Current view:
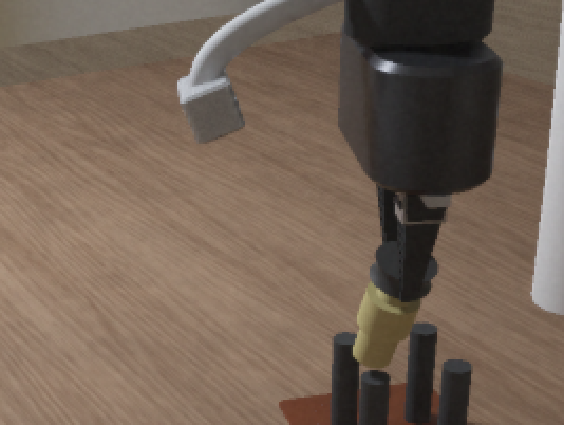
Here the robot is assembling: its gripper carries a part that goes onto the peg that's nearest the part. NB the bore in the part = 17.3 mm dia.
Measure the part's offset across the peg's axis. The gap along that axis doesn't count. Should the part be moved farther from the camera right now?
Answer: No
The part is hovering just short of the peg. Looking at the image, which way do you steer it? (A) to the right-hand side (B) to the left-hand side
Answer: A
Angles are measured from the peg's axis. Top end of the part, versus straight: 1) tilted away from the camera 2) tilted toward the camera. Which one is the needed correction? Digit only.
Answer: 1
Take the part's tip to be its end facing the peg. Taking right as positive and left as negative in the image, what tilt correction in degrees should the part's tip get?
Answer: 13°
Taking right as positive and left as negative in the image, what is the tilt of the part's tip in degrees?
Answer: -13°
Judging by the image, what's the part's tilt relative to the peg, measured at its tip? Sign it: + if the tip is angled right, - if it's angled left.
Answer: -13°
